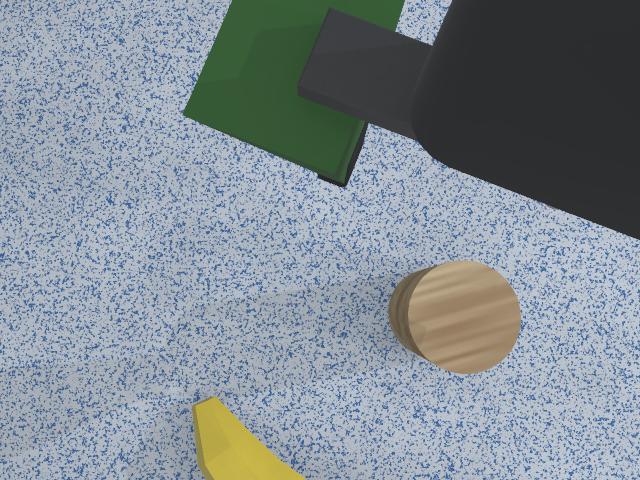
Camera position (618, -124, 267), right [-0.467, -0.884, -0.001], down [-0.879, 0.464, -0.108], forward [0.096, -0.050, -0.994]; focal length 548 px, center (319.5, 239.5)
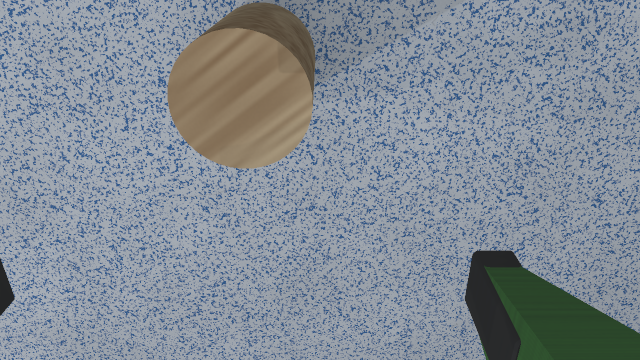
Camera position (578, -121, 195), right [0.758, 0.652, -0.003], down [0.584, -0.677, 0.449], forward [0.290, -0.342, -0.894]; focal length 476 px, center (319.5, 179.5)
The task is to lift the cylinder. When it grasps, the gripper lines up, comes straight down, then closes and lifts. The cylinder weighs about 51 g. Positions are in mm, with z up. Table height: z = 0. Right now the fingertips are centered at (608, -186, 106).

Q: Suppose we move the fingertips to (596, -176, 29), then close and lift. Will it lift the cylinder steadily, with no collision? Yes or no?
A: Yes
